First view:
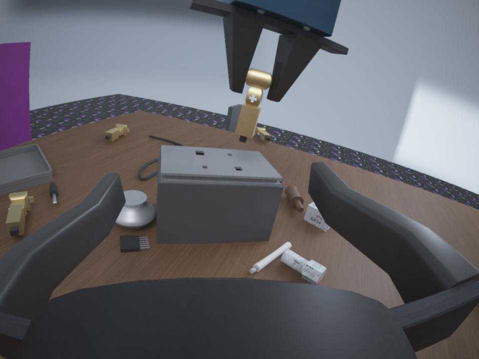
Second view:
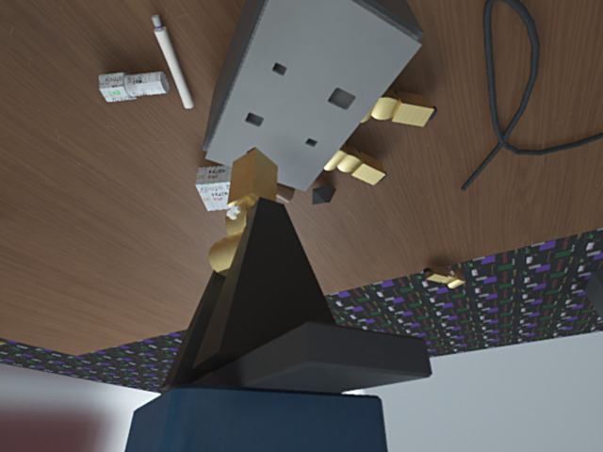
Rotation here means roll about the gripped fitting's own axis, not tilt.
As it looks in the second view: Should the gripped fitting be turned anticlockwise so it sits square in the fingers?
yes

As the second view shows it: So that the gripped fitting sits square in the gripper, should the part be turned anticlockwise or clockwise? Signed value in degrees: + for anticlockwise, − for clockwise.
25

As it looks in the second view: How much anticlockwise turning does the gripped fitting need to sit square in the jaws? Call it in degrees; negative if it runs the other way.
25

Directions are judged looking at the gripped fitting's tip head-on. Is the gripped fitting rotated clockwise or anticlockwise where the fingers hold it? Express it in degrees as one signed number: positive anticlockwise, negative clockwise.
25

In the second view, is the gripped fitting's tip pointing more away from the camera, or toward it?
away
